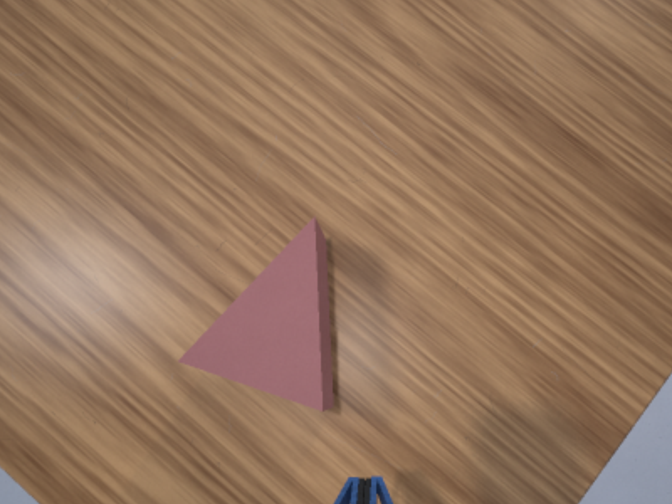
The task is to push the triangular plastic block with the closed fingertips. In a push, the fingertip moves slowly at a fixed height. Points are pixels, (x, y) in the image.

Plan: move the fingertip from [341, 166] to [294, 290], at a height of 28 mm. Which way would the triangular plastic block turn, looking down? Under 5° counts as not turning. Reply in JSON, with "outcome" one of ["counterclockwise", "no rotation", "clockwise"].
{"outcome": "no rotation"}
